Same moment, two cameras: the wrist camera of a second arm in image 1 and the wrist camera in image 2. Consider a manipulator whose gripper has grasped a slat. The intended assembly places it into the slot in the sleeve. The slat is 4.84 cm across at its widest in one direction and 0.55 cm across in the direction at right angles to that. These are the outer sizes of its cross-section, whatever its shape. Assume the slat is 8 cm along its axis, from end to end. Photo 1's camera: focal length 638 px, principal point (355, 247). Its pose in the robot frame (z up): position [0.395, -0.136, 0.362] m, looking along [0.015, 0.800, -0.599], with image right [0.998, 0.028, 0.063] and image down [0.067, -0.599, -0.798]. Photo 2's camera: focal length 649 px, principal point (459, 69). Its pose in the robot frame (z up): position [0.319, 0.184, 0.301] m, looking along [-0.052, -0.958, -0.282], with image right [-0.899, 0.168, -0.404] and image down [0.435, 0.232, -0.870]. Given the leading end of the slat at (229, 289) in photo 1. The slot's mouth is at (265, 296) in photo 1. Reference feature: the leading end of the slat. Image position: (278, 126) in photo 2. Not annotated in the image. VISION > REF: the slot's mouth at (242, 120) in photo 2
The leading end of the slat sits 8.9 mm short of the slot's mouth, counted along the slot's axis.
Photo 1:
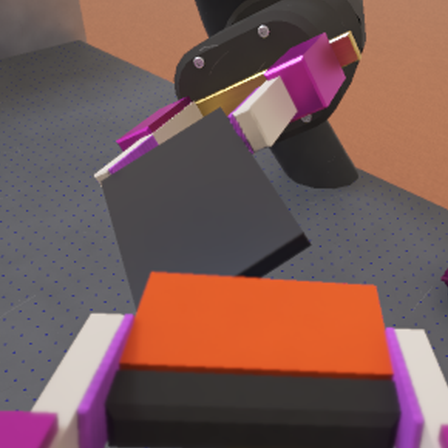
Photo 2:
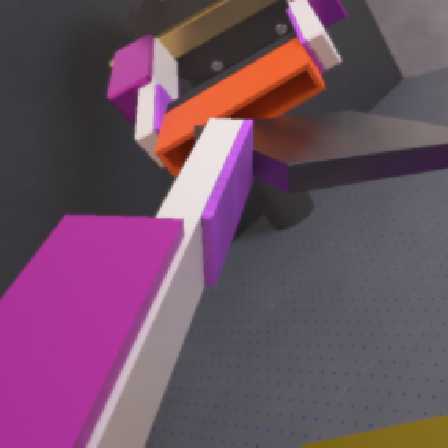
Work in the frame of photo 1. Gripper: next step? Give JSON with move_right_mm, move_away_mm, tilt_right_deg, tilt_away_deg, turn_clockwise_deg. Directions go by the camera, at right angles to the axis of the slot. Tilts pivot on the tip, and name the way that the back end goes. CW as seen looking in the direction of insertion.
{"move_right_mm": 9.1, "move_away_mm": -5.0, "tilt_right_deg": 21, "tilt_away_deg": 4, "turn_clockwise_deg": -32}
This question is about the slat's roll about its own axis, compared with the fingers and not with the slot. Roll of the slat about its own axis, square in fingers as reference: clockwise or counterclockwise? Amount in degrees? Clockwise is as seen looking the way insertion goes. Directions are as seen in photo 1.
Counterclockwise, 6°
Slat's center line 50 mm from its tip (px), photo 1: (185, 192)
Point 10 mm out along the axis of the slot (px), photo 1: (266, 274)
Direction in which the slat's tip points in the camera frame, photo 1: [0.42, 0.56, -0.71]
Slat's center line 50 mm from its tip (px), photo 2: (344, 145)
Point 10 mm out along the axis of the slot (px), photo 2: (242, 132)
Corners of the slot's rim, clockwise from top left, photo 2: (163, 154), (306, 69), (317, 87), (177, 171)
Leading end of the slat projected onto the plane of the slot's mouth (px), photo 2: (276, 115)
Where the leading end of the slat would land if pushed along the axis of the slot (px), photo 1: (226, 309)
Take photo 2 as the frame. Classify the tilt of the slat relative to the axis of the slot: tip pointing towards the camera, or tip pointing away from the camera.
Away
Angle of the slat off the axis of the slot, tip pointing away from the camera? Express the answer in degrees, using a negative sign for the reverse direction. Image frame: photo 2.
+15
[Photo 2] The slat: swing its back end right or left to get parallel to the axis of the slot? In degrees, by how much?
Left, 16°
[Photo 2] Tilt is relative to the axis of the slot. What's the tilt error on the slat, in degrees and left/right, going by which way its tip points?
16° left
